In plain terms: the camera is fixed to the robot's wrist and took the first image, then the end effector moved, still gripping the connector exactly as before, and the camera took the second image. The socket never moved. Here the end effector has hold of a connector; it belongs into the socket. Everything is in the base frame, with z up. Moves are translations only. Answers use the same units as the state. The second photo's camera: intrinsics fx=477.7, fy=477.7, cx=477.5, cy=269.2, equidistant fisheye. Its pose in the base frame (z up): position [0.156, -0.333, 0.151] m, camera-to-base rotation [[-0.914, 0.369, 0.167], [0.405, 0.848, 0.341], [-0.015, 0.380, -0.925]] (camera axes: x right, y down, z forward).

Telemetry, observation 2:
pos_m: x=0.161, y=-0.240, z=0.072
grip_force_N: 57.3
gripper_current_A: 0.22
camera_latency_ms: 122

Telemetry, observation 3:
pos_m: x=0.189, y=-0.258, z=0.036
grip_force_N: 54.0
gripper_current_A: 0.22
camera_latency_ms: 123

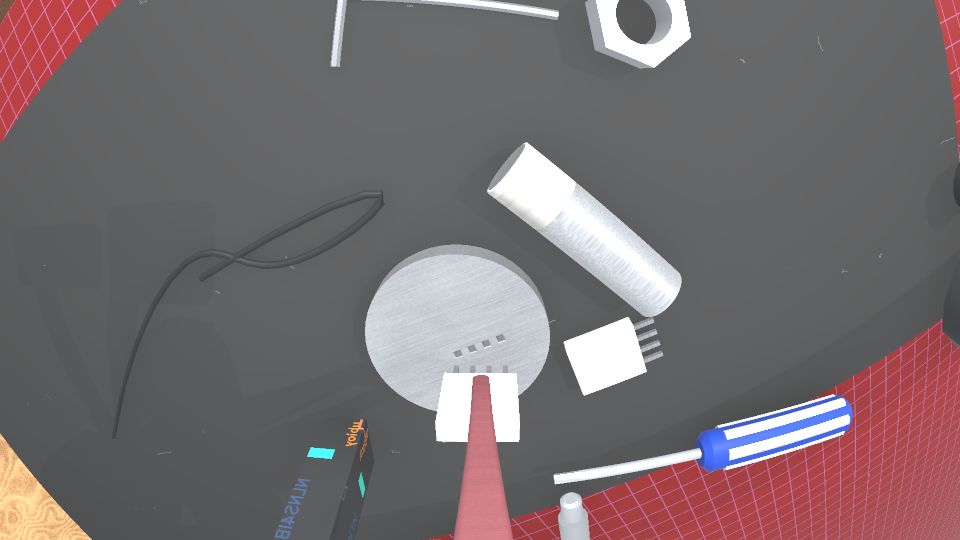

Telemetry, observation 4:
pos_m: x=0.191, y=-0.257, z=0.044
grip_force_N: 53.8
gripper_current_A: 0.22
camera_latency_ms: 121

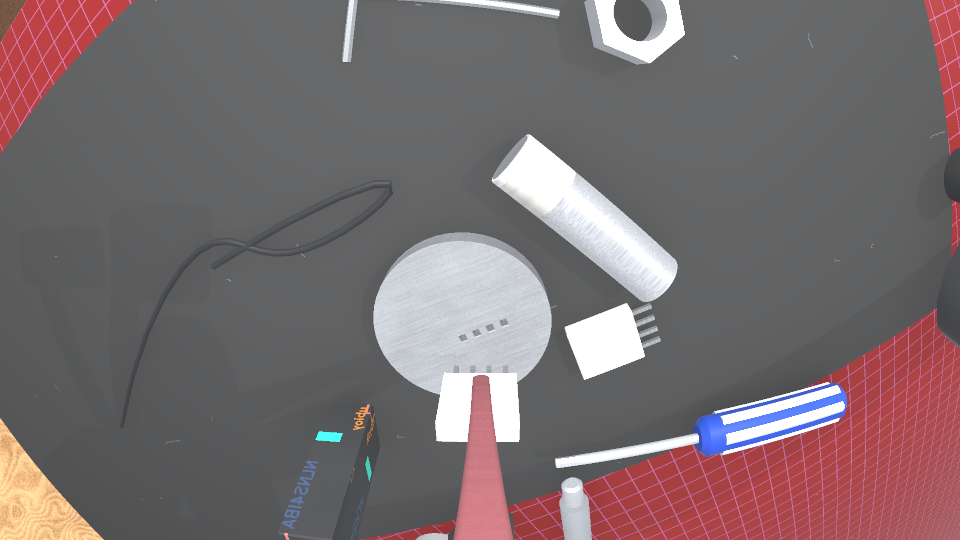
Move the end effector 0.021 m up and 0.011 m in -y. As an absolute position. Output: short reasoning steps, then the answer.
Now at x=0.191, y=-0.257, z=0.044
Move by x=0.000, y=-0.011, z=0.021
x: 0.191 + 0.000 = 0.191
y: -0.257 - 0.011 = -0.268
z: 0.044 + 0.021 = 0.065
Final answer: x=0.191, y=-0.268, z=0.065

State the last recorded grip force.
53.8 N

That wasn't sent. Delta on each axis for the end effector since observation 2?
x=0.030, y=-0.017, z=-0.028

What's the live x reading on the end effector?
0.191 m
